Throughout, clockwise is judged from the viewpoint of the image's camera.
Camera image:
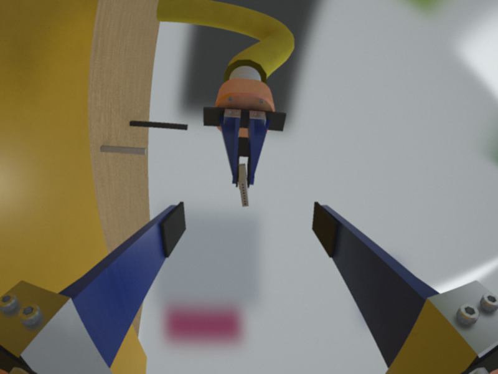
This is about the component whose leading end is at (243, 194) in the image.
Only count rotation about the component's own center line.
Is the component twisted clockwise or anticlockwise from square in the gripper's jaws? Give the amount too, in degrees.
11 deg anticlockwise
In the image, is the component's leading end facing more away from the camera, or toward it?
toward
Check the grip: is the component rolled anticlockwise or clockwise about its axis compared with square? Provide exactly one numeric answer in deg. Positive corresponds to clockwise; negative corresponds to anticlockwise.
-11
